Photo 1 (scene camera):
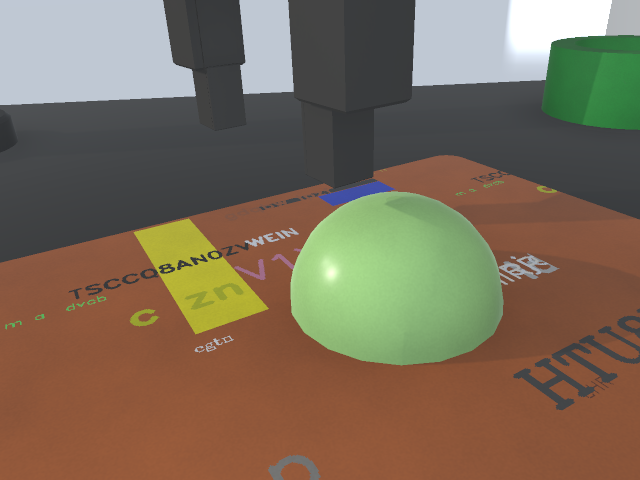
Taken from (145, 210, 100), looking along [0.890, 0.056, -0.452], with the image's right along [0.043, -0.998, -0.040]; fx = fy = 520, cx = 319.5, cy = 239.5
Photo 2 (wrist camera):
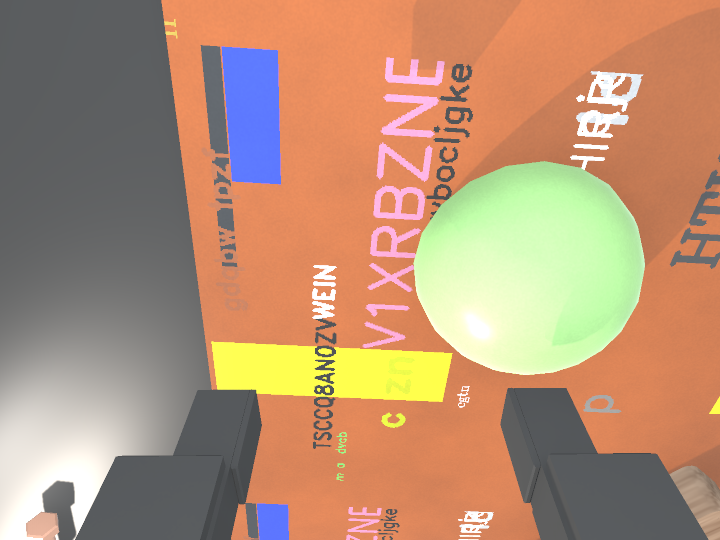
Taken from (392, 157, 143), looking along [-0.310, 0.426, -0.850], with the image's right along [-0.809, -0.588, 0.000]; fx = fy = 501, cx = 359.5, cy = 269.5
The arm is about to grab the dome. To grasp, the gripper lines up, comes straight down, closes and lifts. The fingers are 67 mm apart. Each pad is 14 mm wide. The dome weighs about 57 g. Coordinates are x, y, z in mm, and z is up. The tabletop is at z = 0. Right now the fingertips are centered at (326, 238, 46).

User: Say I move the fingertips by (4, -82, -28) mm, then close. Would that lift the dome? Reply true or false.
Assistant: false

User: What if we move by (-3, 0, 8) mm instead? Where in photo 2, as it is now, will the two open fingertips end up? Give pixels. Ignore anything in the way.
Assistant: (265, 434) and (519, 433)

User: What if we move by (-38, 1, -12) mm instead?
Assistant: (369, 429) and (579, 428)

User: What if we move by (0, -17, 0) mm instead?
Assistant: (293, 368) and (551, 367)

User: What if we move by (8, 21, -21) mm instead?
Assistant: (215, 385) and (423, 384)

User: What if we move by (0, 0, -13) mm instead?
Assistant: (266, 374) and (493, 373)

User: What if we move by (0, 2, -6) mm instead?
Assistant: (260, 394) and (494, 393)

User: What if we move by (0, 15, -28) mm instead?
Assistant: (250, 370) and (451, 369)

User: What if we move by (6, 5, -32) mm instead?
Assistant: (253, 334) and (456, 333)
